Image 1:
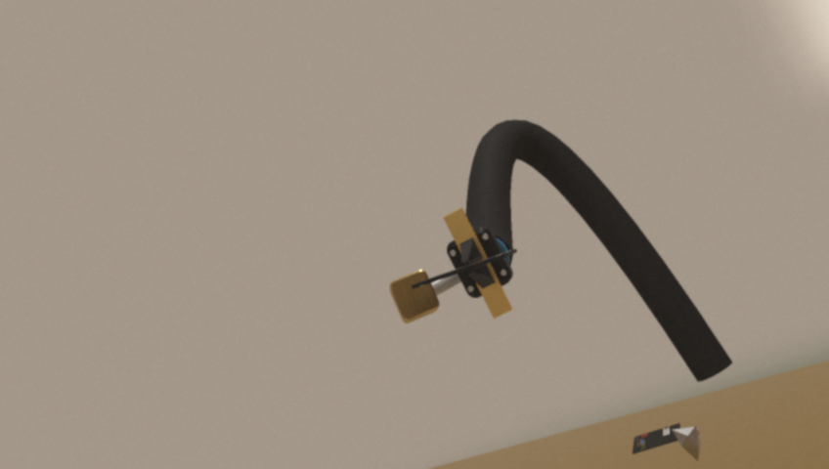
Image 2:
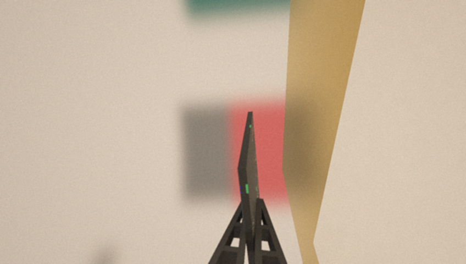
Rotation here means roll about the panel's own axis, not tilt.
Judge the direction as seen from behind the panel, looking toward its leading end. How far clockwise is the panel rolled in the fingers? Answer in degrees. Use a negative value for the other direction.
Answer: -7
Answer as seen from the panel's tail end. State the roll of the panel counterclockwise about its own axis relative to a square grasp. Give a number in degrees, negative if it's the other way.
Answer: +7
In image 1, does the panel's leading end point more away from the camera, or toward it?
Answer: Toward
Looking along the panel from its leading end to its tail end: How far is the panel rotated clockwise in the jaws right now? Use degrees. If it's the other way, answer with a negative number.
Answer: +7
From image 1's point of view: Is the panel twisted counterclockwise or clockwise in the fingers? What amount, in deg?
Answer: Clockwise, 7°
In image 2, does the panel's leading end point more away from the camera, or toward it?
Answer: Away
